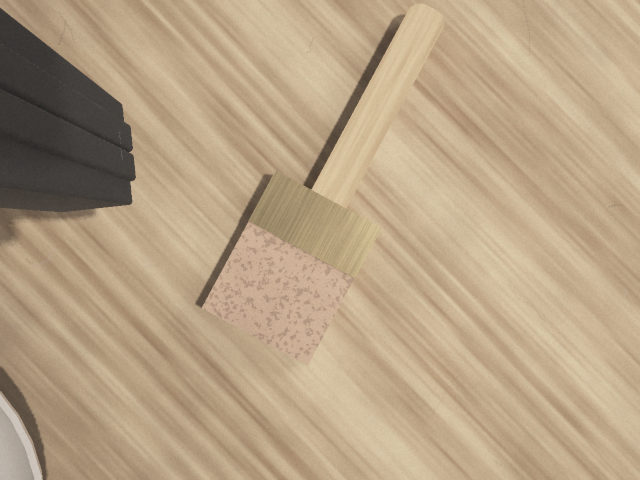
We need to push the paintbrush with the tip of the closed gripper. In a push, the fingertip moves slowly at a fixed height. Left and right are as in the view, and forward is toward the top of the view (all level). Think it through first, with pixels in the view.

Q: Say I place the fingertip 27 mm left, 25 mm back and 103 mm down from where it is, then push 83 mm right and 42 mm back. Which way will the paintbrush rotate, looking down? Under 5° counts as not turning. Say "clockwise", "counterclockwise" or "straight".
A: Center of mass: [323, 209]
Path: [155, 258] to [333, 348]
Looking along the push, its line passes 56 mm right of the center of mass.
Pushing on the right turns it counterclockwise.
Answer: counterclockwise
